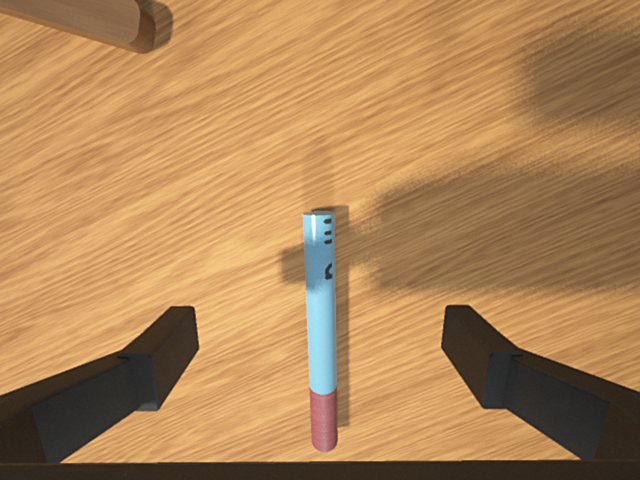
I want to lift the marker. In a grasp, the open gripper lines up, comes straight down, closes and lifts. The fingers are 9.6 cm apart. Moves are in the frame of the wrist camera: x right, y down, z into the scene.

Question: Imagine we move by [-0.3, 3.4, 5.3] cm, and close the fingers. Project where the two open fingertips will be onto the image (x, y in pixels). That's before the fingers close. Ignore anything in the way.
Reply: [232, 359] and [398, 358]

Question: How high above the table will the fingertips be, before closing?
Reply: 0.6 cm

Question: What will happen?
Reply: It's held firmly, and lifts cleanly.

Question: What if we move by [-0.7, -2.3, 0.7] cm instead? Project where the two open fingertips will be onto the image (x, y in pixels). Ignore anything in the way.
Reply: [187, 267] and [417, 267]

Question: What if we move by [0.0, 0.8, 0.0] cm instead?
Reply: [197, 347] and [442, 346]

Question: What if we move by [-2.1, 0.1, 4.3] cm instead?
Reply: [192, 305] and [370, 304]
